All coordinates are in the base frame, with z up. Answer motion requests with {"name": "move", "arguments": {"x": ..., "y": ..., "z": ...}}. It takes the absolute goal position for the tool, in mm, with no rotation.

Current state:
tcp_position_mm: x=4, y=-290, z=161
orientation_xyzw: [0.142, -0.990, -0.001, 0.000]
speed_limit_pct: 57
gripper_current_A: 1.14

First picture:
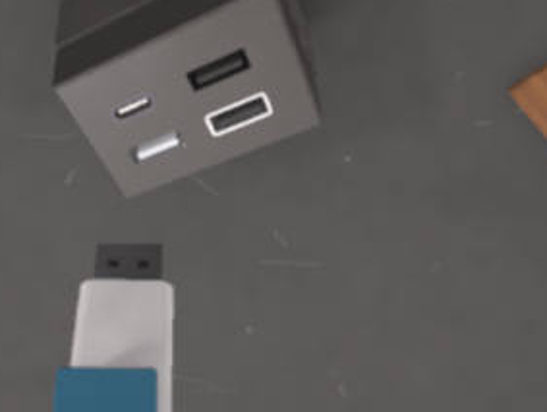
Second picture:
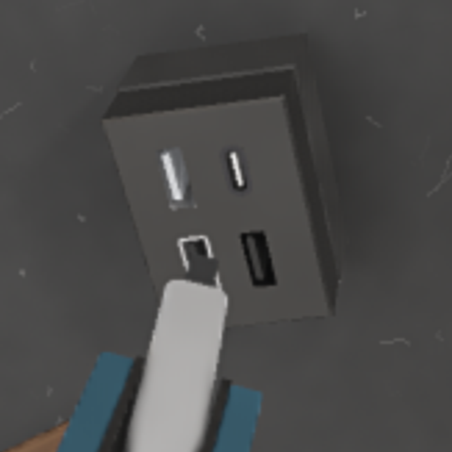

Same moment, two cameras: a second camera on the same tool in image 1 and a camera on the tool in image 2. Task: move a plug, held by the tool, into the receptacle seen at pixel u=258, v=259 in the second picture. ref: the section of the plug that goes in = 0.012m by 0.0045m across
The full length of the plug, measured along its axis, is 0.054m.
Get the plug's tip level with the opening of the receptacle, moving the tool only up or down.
{"name": "move", "arguments": {"x": 4, "y": -290, "z": 117}}
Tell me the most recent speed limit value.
57%
